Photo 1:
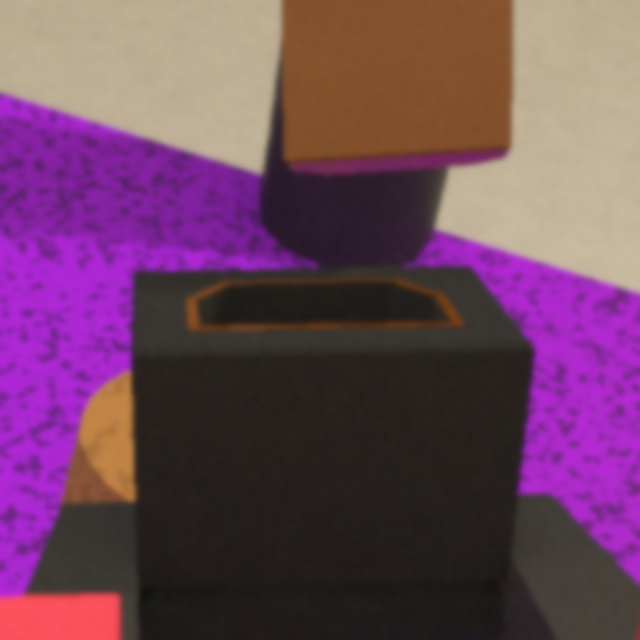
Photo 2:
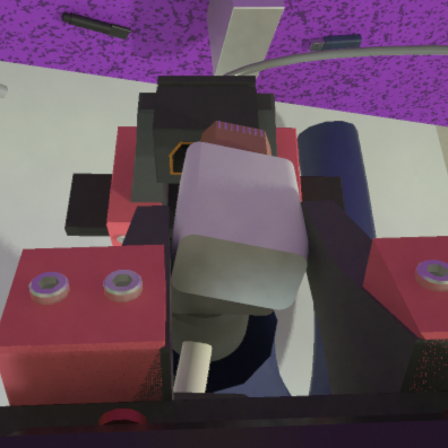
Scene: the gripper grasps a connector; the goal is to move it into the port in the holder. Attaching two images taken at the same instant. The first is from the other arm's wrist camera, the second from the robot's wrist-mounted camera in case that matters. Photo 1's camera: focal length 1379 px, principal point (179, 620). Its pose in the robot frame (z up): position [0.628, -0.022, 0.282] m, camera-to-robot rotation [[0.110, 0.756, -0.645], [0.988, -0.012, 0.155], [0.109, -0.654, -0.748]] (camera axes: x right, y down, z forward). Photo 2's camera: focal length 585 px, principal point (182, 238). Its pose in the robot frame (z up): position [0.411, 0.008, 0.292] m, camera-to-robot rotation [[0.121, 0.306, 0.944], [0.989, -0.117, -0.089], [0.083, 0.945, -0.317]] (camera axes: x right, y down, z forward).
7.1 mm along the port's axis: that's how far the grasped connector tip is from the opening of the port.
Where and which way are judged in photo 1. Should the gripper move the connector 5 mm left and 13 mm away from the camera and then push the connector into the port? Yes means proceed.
No. That move goes the wrong way. Swing the connector's tail end 4° right and 17° toward the camera, pivoting on its leading end. Roll it 11° counterclockwise, as seen from its tail end. Move the connector 5 mm left and 13 mm toward the camera. Then guide it straight in.
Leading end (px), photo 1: (398, 163)
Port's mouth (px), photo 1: (317, 303)
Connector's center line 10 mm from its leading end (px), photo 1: (397, 23)
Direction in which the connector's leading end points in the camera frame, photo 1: [0.04, 0.98, 0.21]
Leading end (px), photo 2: (235, 143)
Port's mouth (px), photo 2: (205, 158)
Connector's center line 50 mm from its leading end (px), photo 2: (237, 272)
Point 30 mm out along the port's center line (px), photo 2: (203, 250)
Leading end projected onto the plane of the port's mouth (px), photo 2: (235, 123)
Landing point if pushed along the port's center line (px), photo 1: (392, 257)
